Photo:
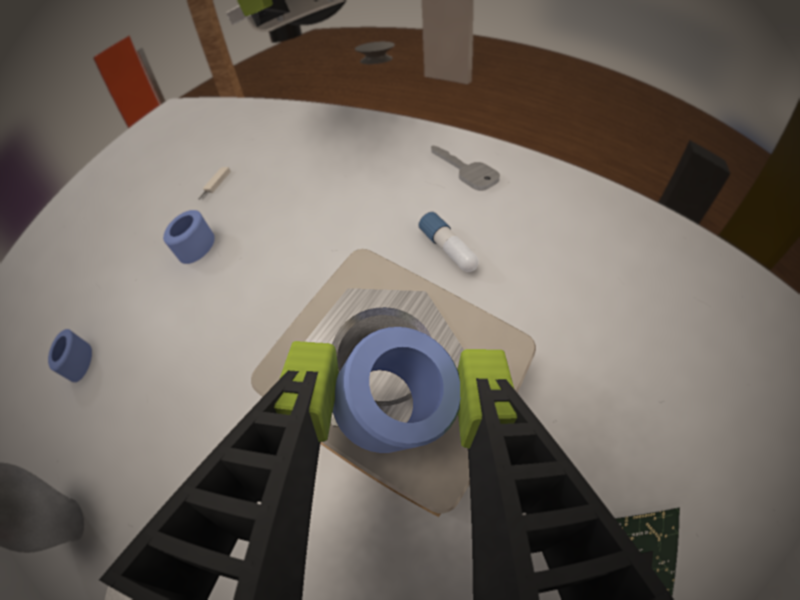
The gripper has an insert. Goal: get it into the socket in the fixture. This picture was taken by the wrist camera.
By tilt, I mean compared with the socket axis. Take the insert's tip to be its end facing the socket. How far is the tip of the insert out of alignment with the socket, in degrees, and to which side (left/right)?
18 degrees, left

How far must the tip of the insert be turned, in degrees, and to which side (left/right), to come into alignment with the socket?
18 degrees, right

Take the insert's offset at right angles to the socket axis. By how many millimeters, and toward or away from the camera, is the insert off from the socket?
16 mm toward the camera.
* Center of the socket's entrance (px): (382, 353)
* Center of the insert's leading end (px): (382, 401)
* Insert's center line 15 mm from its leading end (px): (402, 387)
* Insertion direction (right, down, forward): [-0.02, 0.49, 0.87]
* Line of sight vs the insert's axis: 21 degrees
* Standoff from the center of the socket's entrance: 7 mm
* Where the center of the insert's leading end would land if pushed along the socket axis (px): (383, 406)
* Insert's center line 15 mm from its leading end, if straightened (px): (380, 386)
